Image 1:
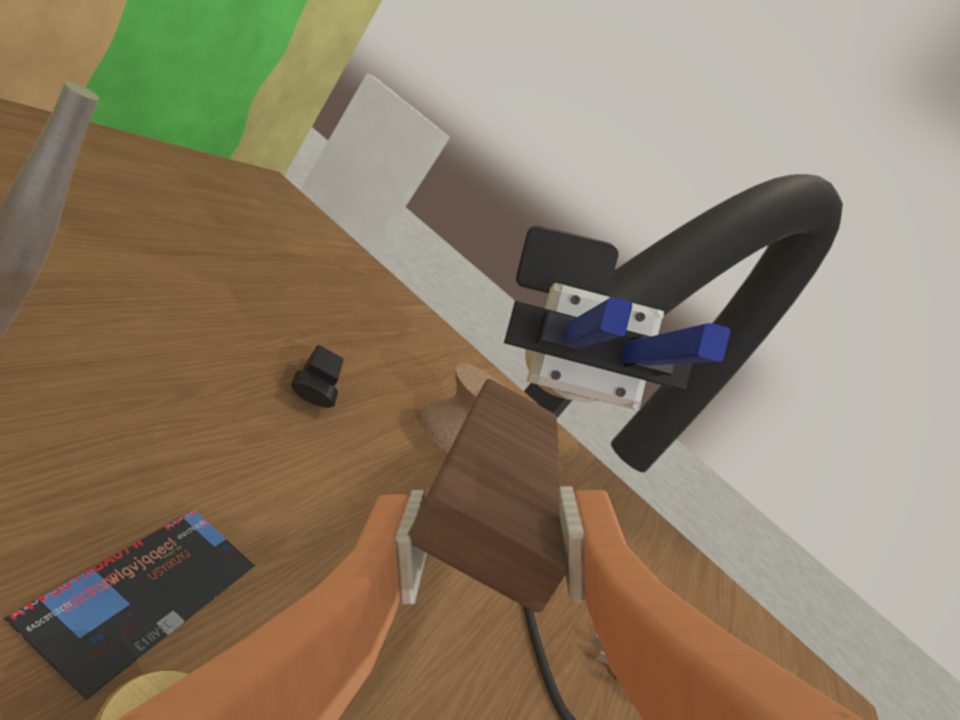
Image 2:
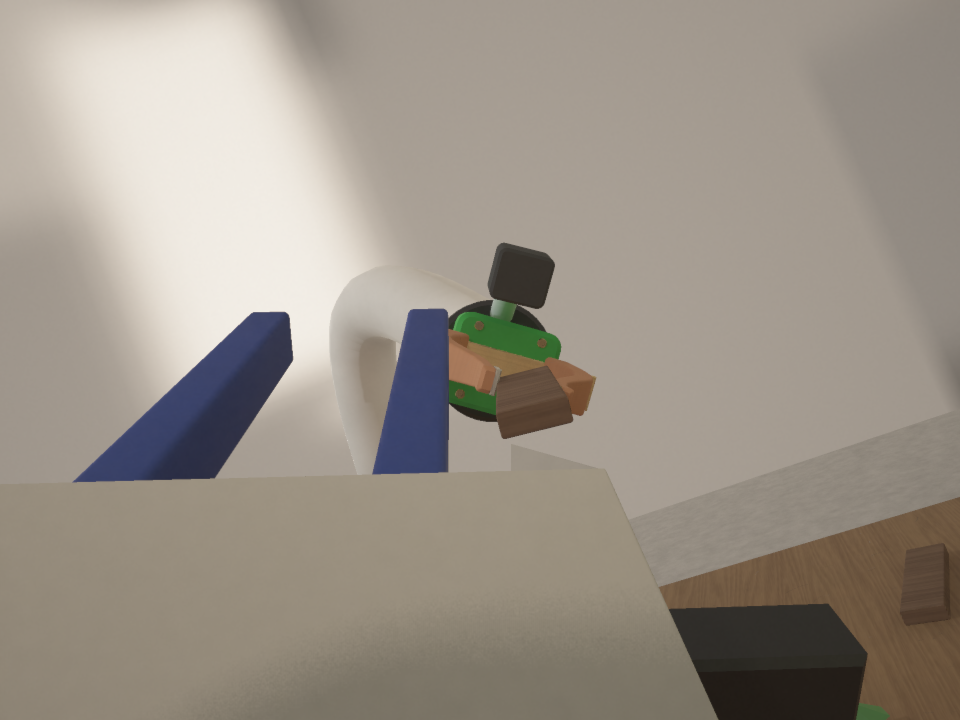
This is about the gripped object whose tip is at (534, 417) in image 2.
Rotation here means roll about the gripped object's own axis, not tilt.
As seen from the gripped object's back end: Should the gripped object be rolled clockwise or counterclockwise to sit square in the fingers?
counterclockwise
